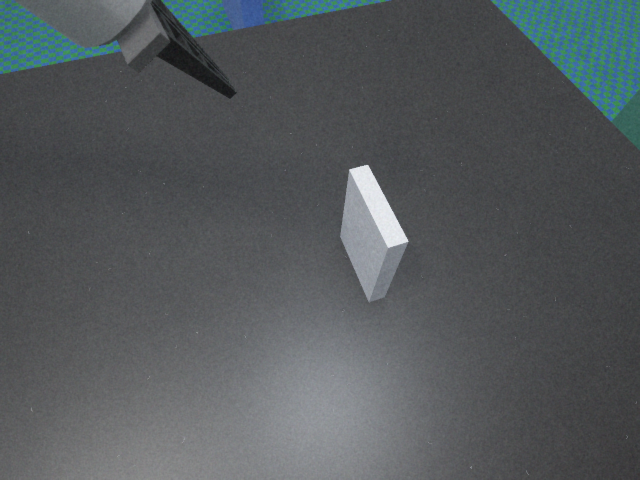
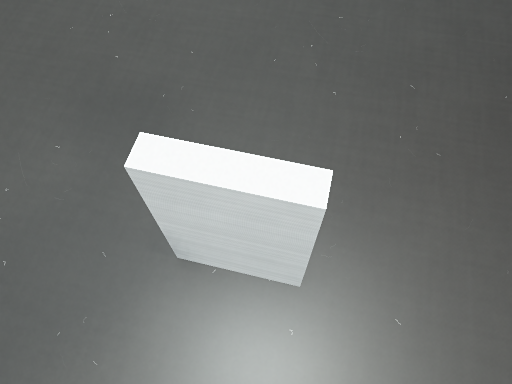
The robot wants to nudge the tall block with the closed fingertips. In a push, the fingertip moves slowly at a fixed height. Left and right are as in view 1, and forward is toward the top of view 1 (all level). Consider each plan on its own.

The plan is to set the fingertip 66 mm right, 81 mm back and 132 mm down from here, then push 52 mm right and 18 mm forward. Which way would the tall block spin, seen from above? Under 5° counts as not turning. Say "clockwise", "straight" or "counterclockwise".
counterclockwise

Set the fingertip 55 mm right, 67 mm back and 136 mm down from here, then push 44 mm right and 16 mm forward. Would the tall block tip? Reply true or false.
false

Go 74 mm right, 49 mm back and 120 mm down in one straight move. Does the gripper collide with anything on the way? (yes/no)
no

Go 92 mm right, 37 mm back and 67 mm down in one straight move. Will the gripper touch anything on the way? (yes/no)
yes

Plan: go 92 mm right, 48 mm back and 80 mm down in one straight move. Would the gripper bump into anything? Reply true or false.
true
